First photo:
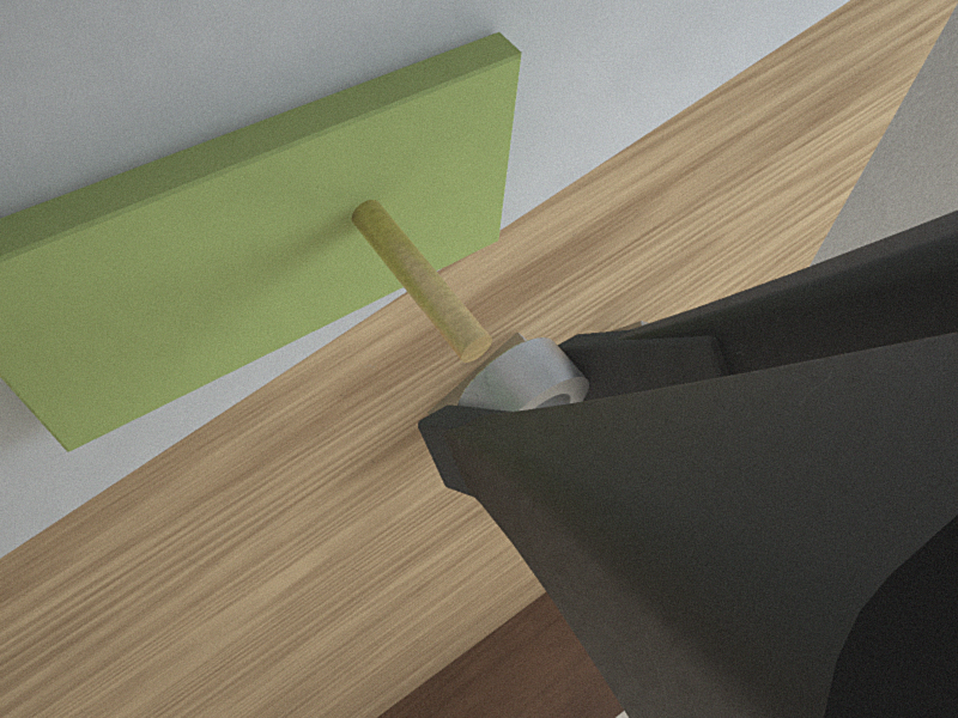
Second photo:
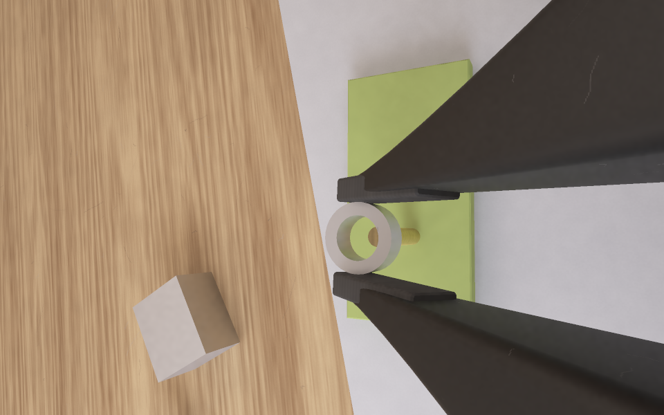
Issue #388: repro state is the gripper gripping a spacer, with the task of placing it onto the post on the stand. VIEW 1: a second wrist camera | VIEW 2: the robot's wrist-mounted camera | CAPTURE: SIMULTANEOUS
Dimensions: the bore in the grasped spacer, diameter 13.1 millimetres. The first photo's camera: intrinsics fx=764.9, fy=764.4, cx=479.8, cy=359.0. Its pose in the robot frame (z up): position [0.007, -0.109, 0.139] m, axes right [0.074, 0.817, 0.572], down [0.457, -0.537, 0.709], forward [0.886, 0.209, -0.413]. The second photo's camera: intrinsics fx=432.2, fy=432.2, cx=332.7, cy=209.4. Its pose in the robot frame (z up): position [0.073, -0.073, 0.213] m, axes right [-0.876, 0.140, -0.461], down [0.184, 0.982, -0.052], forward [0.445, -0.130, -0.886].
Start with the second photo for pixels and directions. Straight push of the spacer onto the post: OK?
Yes. It's lined up and straight, so push it straight on.

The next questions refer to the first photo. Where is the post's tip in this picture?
(476, 349)

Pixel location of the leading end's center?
(505, 380)

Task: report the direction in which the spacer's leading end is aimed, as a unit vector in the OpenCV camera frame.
[-0.57, -0.71, 0.41]

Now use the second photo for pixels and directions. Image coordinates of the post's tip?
(377, 236)

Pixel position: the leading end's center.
(369, 237)

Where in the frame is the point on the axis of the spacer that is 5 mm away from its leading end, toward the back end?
(362, 237)

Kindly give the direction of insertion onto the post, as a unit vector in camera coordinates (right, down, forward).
[0.46, 0.05, 0.89]

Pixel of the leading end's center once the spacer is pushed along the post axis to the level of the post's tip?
(379, 237)

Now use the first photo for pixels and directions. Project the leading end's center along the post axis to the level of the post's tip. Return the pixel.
(478, 346)

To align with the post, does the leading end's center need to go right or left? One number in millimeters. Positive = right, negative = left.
-0.5
